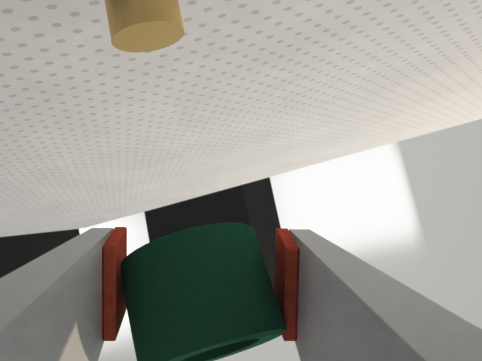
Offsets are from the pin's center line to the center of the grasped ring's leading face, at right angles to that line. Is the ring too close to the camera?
Yes.
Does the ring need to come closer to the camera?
No.
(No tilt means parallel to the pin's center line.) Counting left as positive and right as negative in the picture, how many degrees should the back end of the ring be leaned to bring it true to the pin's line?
4°
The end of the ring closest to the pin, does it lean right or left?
It leans left.
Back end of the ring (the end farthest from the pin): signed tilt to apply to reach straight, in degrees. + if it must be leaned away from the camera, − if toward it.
15°
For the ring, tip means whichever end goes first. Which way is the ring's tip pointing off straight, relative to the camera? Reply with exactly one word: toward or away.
away
